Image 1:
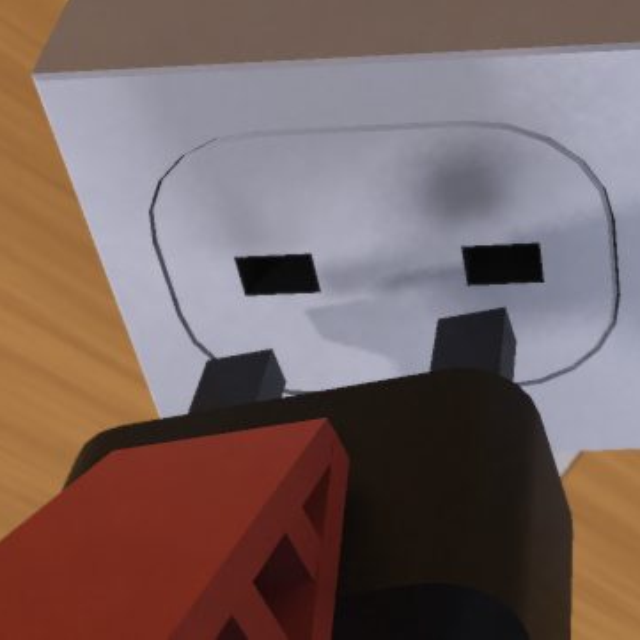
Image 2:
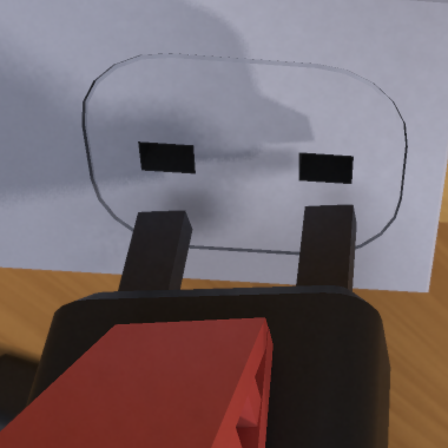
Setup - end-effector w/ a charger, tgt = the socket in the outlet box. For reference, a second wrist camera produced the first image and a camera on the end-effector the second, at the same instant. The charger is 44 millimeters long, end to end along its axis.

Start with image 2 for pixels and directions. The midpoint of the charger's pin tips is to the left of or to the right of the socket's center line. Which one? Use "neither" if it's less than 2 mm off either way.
neither

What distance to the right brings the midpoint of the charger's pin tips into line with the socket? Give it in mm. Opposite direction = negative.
-2

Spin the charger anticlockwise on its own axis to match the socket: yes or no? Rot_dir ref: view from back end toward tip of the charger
no

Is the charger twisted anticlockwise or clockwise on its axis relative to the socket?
anticlockwise

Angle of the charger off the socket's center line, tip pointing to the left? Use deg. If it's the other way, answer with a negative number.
1.3

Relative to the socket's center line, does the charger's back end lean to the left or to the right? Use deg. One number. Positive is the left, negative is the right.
-1.3

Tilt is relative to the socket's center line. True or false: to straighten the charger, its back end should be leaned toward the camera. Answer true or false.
true

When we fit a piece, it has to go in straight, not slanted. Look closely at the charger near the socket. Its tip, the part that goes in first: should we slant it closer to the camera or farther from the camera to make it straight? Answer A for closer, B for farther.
B
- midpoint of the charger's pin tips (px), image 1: x=361, y=347
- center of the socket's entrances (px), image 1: x=390, y=269
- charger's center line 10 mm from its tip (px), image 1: x=345, y=420
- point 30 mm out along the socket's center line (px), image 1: x=351, y=526
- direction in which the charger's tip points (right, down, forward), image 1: [0.01, -0.51, 0.86]
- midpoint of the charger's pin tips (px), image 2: x=248, y=215
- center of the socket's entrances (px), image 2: x=246, y=163
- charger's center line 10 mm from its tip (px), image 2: x=238, y=278
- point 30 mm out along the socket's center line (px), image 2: x=212, y=332
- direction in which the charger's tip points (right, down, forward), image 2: [0.01, -0.74, 0.67]
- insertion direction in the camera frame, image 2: [0.00, -0.63, 0.77]
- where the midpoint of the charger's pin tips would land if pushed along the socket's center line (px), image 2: x=257, y=164
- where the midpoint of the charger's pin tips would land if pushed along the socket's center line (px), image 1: x=374, y=270

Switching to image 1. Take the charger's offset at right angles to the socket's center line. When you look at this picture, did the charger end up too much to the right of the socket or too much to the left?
left
